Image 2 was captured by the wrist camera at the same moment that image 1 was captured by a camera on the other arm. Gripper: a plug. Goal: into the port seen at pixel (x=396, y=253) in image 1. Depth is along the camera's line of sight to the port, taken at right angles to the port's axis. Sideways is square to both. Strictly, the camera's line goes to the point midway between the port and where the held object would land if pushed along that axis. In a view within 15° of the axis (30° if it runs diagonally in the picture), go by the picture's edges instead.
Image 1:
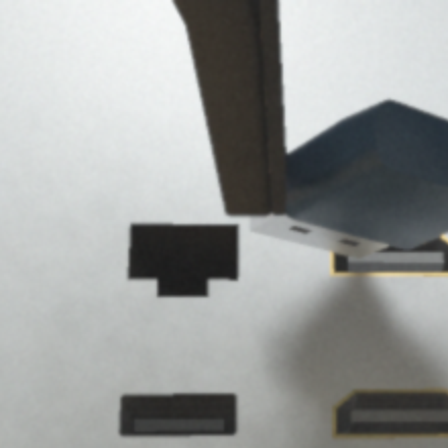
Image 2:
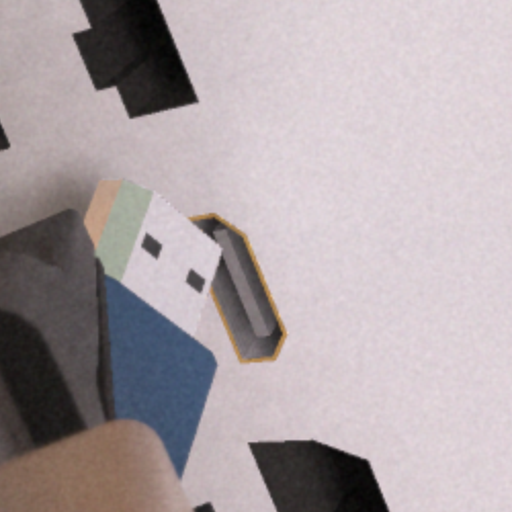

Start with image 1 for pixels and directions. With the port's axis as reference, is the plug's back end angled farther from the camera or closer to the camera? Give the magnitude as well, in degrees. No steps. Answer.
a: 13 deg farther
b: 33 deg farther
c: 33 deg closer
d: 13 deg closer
d

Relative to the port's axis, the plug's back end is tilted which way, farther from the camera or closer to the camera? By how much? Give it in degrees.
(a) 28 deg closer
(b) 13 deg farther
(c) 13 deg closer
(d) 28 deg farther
c

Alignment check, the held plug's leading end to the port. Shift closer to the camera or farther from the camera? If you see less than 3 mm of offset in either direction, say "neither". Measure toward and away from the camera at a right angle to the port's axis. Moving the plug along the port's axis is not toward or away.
neither

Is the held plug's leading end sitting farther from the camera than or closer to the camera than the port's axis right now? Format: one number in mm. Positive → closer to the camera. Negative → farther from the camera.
0.4

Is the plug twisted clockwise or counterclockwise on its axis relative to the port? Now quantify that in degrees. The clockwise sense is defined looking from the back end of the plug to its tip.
1 deg counterclockwise

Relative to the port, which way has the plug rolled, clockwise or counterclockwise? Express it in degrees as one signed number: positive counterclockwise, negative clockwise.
1

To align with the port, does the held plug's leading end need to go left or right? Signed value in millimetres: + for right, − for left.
10.3
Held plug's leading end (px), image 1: (305, 226)
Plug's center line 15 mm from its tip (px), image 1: (381, 187)
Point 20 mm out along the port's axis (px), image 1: (405, 149)
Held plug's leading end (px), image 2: (169, 218)
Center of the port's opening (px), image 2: (238, 288)
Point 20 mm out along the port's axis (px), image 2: (145, 420)
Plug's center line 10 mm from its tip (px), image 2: (131, 325)
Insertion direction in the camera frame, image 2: [0.50, -0.37, 0.78]
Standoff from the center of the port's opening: 5.7 mm
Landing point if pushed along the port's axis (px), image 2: (195, 188)
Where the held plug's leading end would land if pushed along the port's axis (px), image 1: (307, 253)

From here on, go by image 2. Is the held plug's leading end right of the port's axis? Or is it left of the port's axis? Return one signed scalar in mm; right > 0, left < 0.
-8.4

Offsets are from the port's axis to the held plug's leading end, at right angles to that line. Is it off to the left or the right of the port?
left

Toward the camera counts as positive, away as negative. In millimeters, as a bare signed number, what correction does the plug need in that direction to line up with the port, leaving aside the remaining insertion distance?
-6.0

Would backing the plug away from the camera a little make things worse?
No
